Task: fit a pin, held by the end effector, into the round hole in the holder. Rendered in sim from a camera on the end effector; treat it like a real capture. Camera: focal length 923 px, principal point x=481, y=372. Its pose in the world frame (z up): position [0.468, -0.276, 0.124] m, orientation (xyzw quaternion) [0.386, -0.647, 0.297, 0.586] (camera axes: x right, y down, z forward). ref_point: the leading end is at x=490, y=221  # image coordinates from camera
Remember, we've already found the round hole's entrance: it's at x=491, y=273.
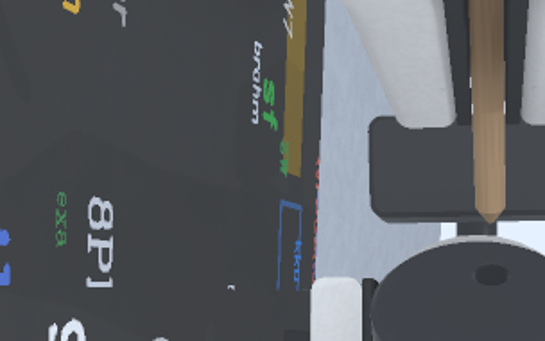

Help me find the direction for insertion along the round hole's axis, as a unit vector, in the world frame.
[-0.98, -0.17, -0.05]

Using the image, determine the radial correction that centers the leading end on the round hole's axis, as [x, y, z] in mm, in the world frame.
[0.4, -2.0, -0.1]

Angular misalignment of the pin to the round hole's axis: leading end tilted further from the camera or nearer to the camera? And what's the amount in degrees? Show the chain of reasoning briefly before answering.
If it were straight, the pin would be seen about 57° from end-on
It's seen about 58° from end-on
Its back end leans 58 - 57 = 1° further from the camera, so its leading end points nearer to the camera
Answer: 1° nearer

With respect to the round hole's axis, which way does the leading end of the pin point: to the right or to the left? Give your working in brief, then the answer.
Leading end at x=490, y=221
30 mm back along its center line: x=486, y=19
If it were straight, that would be at x=493, y=21
The difference has a component of 7.0 px to the left
At about 7.82 px/mm, that's 7.0 / 7.82 = 0.9 mm
Its back end leans asin(0.9 / 30) = 2° that way, so its leading end points to the right
Answer: Right

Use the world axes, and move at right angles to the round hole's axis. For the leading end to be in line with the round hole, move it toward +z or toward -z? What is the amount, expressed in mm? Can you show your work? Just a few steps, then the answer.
Move to the right ≈ 0.2 mm, along [-0.02, -0.14, 0.99]
Move further from the camera ≈ 2.1 mm, along [0.18, -0.98, -0.13]
z: 0.2 × 0.99 + 2.1 × -0.13 = -0.1 mm
Answer: 0.1 mm -z

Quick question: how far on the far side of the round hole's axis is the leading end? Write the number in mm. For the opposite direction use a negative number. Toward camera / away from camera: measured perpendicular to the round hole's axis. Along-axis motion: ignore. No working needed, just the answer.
-2.1

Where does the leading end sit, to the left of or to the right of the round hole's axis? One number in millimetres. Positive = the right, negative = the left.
-0.2
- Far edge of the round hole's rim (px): x=491, y=263
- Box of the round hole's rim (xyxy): [473, 263, 509, 284]
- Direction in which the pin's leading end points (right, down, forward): [0.02, 0.75, 0.66]
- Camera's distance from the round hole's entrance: 14.8 cm

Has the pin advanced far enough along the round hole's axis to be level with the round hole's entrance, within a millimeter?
No
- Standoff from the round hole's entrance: 11.1 mm
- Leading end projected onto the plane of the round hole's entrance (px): x=489, y=281
